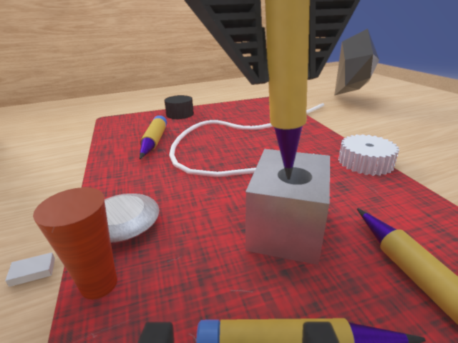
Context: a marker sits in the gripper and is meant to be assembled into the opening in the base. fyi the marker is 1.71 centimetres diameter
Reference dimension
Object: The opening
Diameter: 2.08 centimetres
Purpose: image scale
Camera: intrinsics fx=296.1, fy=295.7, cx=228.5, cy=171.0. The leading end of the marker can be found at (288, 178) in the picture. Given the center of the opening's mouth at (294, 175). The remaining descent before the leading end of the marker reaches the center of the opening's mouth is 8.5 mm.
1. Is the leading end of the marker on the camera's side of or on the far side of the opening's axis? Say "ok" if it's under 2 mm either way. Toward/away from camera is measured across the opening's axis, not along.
Camera's side
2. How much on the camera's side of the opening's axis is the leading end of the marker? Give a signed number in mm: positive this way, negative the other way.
18.5
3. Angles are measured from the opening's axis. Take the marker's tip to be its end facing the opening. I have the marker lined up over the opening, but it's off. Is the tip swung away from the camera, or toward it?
Away from the camera.
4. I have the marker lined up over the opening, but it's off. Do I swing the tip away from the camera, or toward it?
Toward the camera.
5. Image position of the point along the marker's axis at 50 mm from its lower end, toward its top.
(287, 86)
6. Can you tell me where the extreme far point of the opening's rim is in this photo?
(295, 167)
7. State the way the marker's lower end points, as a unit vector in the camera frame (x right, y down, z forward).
[0.11, 0.85, 0.52]
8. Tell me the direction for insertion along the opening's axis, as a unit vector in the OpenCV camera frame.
[0.03, 0.86, 0.50]
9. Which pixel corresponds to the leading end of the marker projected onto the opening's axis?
(295, 163)
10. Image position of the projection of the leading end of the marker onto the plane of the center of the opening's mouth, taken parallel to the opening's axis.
(287, 191)
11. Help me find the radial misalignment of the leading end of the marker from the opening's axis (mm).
18.8 mm
